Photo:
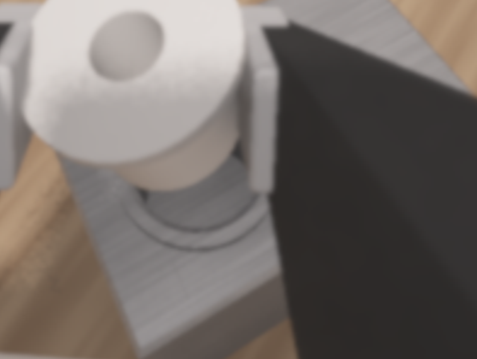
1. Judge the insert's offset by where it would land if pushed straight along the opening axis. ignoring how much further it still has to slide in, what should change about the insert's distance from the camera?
make it farther
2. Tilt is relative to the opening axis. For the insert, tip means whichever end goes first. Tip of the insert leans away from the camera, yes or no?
No
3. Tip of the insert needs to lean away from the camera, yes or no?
Yes
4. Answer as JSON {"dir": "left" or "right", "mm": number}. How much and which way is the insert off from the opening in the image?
{"dir": "left", "mm": 3}
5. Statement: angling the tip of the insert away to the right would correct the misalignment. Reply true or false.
false
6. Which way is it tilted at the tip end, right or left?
right
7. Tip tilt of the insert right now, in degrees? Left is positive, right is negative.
-10°
